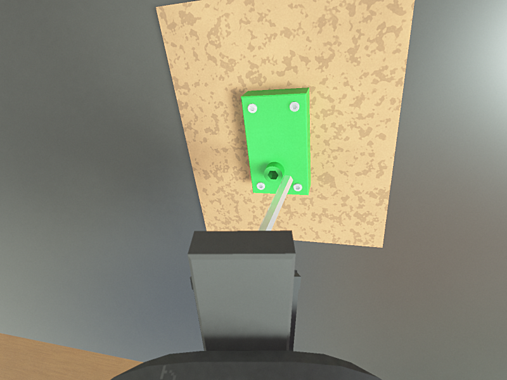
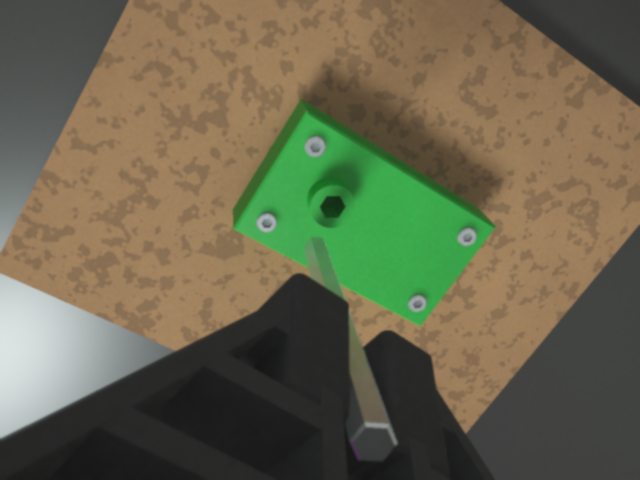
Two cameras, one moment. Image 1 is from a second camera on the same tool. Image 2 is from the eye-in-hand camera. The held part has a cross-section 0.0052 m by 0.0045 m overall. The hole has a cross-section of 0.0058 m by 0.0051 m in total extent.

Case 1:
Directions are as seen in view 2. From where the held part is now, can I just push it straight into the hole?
Not yet. Tilt the held part's back end 9 degrees away from the camera, pivoting on its tip. Twist it 5 degrees counterclockwise, as seen from its back end. Shift the held part 6.5 mm right and 5.6 mm toward the camera. Then slide it straight in.
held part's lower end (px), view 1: (288, 178)
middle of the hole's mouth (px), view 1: (273, 175)
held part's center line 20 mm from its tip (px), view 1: (276, 203)
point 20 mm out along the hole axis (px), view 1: (264, 194)
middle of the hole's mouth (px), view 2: (332, 206)
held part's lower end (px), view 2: (315, 246)
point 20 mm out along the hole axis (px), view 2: (348, 243)
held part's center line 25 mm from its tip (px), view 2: (326, 284)
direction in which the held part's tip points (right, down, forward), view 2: [-0.09, -0.26, 0.96]
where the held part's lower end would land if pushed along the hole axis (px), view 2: (312, 239)
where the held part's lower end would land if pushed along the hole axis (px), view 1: (289, 174)
